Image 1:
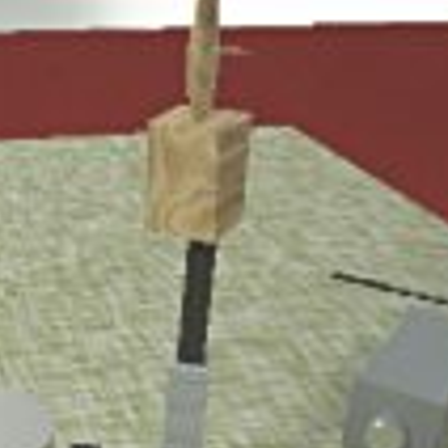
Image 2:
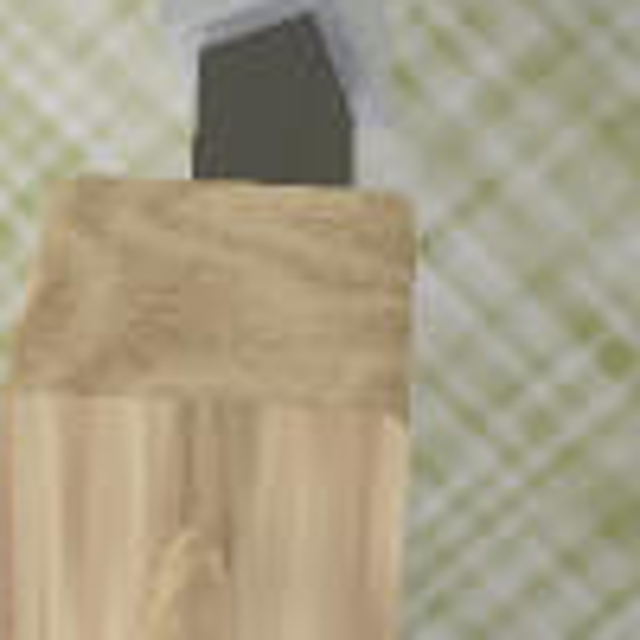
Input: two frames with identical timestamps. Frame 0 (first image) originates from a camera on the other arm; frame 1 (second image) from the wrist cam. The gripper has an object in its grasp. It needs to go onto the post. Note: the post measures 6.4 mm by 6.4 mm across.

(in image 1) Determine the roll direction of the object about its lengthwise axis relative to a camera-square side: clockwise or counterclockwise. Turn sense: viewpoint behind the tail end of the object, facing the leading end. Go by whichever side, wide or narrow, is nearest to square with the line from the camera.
Clockwise
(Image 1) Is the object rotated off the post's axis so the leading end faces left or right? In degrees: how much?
Right, 2°
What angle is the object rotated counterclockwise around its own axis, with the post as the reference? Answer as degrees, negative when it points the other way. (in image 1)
-22
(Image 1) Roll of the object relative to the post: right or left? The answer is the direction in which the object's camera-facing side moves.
Left
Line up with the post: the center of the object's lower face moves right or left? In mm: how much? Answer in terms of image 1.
Right, 2.2 mm
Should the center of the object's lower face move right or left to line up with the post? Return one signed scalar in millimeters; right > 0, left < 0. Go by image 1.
2.2
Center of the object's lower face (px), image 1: (194, 224)
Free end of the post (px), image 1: (202, 238)
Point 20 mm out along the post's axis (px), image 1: (211, 152)
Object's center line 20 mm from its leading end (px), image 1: (199, 136)
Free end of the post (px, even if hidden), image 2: (272, 305)
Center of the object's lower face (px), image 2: (227, 349)
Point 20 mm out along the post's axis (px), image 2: (268, 486)
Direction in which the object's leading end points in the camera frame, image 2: [0.02, -0.50, 0.87]
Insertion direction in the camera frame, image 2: [-0.01, -0.49, 0.87]
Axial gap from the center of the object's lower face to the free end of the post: 3.2 mm
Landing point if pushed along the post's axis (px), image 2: (228, 322)
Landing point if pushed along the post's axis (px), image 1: (192, 238)
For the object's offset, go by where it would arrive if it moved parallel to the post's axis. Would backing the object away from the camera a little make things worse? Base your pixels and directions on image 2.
Yes
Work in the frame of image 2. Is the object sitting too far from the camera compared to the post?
Yes
